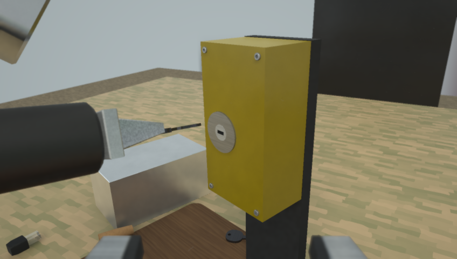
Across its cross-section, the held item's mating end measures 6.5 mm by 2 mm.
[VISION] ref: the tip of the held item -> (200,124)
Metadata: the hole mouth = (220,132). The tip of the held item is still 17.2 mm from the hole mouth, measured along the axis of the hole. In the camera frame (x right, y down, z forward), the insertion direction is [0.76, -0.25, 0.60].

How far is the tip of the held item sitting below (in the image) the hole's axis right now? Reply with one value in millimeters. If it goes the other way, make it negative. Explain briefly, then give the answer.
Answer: Tip at (200,124), hole at (220,132)
Gap along the axis ≈ 17.2 mm
Pushed straight in, it lands at (219,118)
Its miss has a component of 13.5 px up in the image
Scale that way ≈ 1.37 px/mm
Offset = 13.5 / 1.37 = 9.9 mm
Answer: -9.9
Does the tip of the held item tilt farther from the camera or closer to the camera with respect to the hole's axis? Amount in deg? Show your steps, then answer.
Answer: If it were straight, the held item would be seen about 57° from end-on
It's seen about 60° from end-on
Its rear end leans 60 - 57 = 3° farther from the camera, so its tip points closer to the camera
Answer: Closer, 3°
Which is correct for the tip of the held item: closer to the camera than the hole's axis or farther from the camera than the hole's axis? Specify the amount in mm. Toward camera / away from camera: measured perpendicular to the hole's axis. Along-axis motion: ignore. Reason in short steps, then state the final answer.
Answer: Tip at (200,124), hole at (220,132)
Gap along the axis ≈ 17.2 mm
Pushed straight in, it lands at (219,118)
Its miss has a component of 3.1 px closer to the camera
Scale that way ≈ 0.81 px/mm
Offset = 3.1 / 0.81 = 3.8 mm
Answer: Closer, 3.8 mm
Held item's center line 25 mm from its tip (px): (167,130)
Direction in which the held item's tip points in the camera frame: [0.81, -0.17, 0.56]
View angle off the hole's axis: 54°
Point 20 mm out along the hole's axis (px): (198,139)
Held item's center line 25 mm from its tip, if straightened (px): (169,133)
